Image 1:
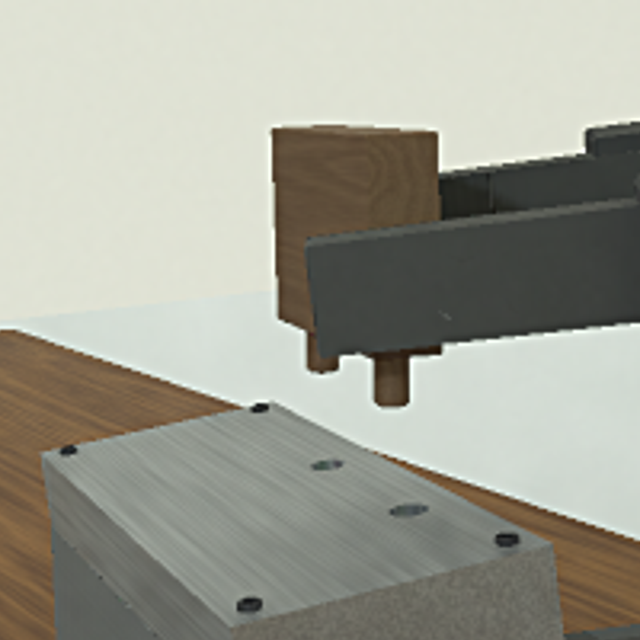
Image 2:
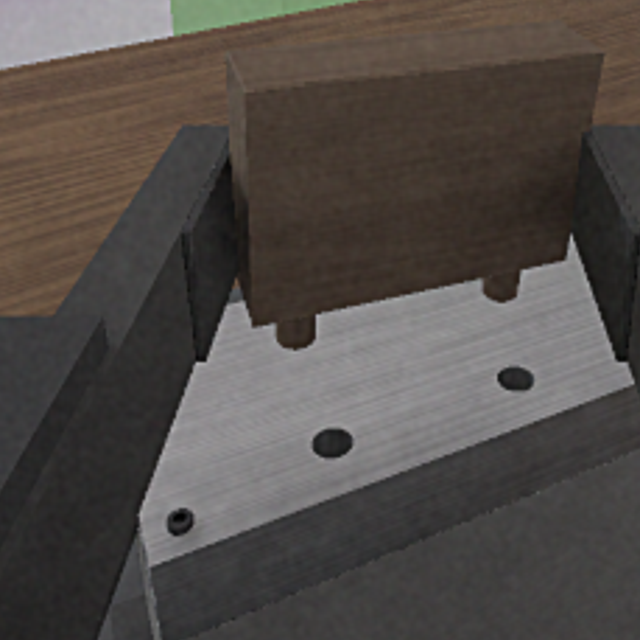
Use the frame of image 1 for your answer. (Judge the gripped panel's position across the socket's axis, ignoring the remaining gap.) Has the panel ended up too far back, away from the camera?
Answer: No
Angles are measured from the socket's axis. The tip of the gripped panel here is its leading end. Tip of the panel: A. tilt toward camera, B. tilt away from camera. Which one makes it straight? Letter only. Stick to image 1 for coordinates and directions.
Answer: B
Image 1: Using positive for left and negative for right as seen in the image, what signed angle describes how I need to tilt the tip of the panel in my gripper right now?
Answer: -6°
